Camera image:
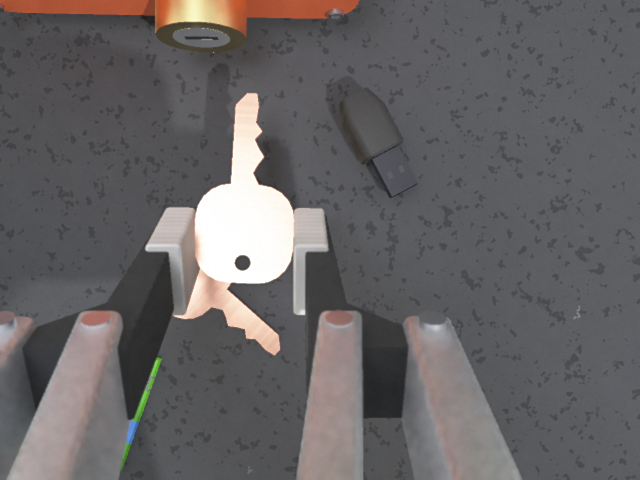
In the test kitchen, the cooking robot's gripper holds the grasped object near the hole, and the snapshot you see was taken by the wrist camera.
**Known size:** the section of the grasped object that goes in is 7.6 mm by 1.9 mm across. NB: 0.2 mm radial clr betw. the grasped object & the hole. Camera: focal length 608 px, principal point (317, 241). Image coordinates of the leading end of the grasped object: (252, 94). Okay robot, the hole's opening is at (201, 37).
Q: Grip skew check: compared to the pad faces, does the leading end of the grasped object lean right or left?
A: right
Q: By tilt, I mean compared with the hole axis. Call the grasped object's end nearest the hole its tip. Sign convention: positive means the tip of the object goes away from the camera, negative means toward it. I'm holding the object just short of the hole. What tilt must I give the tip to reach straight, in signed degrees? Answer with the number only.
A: -3
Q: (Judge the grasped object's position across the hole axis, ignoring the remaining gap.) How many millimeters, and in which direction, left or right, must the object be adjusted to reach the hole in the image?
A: 12 mm, left
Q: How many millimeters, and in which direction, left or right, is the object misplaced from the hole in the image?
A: 12 mm, right
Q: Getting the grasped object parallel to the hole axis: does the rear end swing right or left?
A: right
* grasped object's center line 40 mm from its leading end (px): (243, 259)
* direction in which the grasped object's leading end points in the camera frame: [0.05, -1.00, 0.06]
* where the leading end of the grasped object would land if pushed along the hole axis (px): (252, 39)
